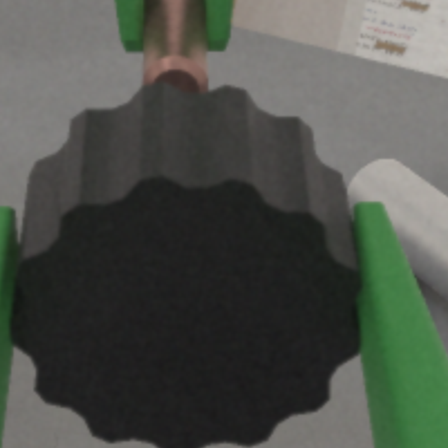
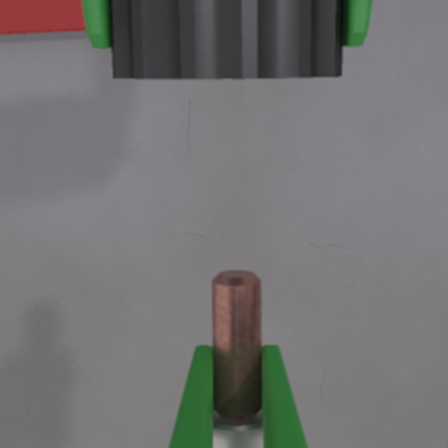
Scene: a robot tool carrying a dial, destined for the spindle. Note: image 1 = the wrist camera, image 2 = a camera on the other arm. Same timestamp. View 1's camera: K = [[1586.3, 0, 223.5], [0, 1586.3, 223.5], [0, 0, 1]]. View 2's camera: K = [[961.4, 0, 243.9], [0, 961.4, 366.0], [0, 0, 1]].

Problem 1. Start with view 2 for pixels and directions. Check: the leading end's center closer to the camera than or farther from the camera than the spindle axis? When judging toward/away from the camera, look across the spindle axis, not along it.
closer

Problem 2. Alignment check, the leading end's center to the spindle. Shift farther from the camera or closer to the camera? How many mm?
1 mm farther

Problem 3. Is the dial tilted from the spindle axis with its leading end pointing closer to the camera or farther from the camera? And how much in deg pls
0°

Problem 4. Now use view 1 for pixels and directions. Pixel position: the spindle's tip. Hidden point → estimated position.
(175, 90)

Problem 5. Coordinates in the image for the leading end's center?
(186, 223)

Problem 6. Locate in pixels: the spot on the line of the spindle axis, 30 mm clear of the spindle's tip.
(176, 235)

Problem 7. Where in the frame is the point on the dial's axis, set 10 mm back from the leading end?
(186, 281)

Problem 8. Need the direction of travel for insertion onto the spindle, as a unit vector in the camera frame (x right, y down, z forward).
[-0.03, -0.57, 0.82]

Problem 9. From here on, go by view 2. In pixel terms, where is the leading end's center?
(227, 77)

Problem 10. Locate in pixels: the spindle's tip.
(236, 273)

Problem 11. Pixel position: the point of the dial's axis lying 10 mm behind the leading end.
(226, 4)

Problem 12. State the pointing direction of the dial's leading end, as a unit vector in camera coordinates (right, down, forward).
[0.01, 0.95, 0.30]

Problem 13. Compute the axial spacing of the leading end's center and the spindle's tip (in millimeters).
30

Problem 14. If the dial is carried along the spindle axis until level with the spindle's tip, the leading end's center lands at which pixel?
(229, 275)

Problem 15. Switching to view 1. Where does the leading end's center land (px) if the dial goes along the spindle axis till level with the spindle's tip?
(184, 80)
